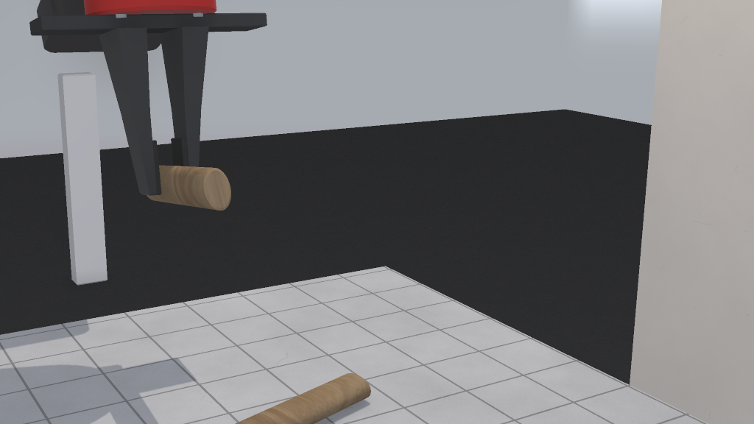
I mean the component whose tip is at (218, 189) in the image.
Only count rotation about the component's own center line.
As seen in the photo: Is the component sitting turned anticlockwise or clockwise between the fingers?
Anticlockwise
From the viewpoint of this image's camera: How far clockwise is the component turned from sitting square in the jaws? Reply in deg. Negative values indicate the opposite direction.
-10
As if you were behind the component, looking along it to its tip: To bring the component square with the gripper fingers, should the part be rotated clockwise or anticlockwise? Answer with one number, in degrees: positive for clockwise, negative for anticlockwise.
-10
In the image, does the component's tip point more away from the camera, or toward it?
Toward
